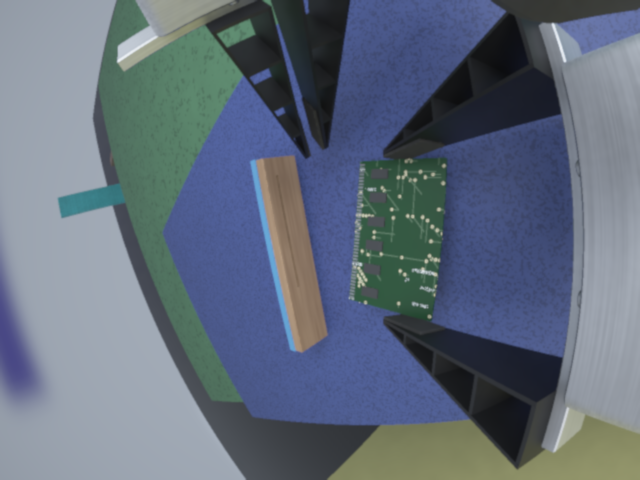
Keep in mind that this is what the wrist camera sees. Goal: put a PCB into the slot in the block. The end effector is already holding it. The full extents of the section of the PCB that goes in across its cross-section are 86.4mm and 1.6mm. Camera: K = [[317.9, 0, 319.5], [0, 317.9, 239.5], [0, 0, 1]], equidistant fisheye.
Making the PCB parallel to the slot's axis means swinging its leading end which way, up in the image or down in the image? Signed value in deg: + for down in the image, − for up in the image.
6
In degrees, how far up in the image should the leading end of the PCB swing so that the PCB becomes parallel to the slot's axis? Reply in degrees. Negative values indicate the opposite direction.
-6
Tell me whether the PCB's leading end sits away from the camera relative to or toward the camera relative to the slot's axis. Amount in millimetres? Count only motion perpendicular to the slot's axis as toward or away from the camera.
away, 0.2 mm
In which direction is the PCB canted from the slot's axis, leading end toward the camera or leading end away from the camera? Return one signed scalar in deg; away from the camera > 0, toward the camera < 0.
1
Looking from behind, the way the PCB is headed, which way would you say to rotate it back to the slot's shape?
Counterclockwise.
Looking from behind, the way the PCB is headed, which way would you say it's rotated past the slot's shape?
Clockwise.
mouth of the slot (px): [287, 232]
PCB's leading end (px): [355, 230]
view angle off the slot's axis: 41°
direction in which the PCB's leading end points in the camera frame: [-0.71, -0.10, 0.69]
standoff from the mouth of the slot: 63.1 mm
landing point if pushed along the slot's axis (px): [288, 232]
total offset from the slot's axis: 0.3 mm
